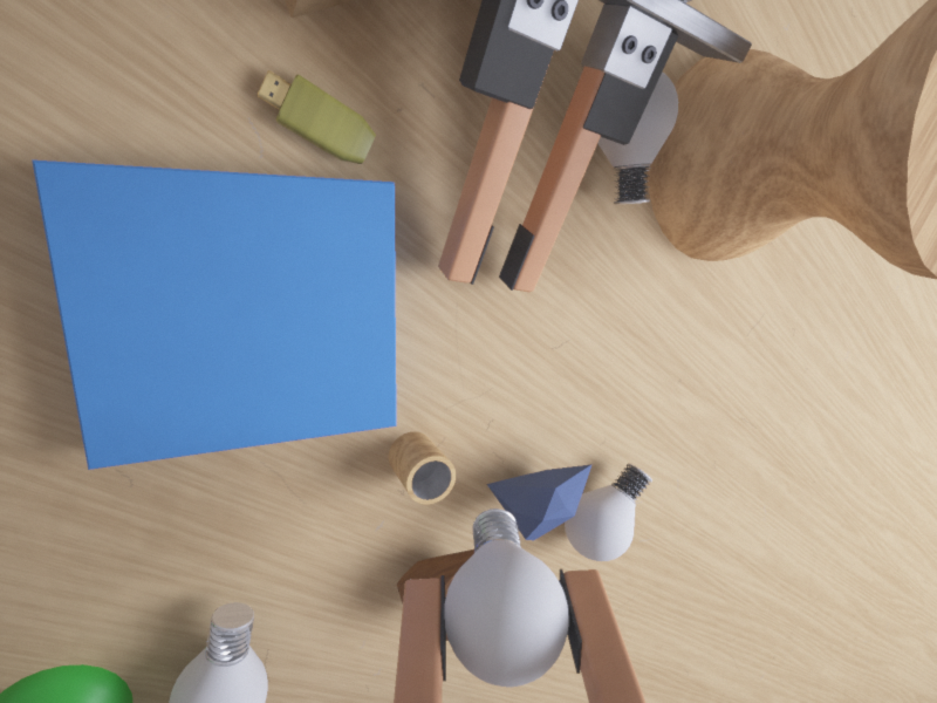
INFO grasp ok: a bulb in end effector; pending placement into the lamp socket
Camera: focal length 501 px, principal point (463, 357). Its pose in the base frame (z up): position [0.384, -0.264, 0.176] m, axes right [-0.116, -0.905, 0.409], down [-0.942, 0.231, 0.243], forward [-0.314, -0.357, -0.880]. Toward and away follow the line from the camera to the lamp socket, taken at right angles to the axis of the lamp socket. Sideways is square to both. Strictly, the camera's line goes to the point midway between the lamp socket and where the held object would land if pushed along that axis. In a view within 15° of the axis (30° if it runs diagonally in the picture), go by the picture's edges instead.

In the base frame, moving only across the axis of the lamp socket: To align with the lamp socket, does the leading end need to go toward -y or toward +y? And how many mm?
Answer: +y, 8.6 mm
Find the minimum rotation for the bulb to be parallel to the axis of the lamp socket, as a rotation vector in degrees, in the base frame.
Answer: [23, 5, 0]
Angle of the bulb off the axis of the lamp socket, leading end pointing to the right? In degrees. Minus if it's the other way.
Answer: 23
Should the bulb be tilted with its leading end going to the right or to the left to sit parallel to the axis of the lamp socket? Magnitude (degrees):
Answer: Left, 23°
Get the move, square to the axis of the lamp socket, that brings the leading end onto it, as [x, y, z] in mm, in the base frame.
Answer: [2.4, 8.6, 0.0]
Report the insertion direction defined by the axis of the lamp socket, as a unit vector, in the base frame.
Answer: [0.00, 0.00, -1.00]
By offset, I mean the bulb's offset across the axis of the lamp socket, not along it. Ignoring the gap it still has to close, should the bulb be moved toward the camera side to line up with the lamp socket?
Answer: Yes
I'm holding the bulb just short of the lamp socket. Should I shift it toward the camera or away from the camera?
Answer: I should shift it toward the camera.
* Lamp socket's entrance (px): (431, 480)
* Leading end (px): (494, 525)
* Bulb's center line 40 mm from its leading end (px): (509, 641)
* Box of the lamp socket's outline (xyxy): [411, 460, 451, 499]
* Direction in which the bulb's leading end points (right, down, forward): [-0.03, -0.39, 0.92]
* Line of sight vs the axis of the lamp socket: 35°
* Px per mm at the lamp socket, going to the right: 2.8
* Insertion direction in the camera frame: [-0.41, -0.24, 0.88]
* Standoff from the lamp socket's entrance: 31.8 mm
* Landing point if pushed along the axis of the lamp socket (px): (454, 478)
